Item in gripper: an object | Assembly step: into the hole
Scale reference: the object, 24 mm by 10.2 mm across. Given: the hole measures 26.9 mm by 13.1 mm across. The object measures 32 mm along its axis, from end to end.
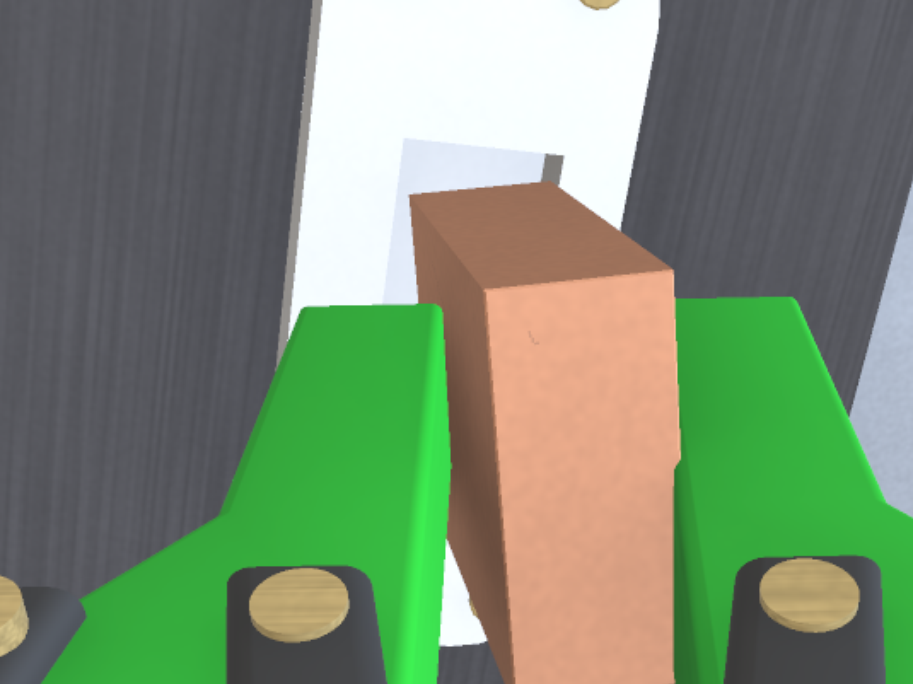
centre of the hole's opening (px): (461, 303)
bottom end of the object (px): (492, 351)
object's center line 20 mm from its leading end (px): (547, 431)
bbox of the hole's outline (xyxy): [364, 138, 564, 451]
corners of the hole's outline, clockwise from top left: (403, 138), (564, 155), (513, 451), (364, 441)
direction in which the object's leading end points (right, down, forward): [-0.20, -0.29, 0.94]
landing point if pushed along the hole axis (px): (462, 266)
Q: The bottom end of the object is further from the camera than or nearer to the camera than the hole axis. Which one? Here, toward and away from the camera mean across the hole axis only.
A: nearer
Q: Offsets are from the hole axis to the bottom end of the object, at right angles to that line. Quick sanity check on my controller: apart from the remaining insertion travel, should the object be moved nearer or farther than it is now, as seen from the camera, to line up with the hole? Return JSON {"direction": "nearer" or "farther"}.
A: {"direction": "farther"}
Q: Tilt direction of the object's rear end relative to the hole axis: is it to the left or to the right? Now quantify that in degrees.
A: 4° right
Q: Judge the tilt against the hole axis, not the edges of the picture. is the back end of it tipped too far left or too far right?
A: right
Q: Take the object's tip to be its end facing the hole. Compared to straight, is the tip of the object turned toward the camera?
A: No
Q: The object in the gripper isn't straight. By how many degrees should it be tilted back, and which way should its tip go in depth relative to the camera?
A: 9°, tip toward the camera
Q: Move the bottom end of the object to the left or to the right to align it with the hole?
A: left
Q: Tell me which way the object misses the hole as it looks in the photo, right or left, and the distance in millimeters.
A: Right, 1.1 millimeters
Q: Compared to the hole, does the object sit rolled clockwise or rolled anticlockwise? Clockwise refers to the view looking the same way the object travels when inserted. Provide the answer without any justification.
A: anticlockwise
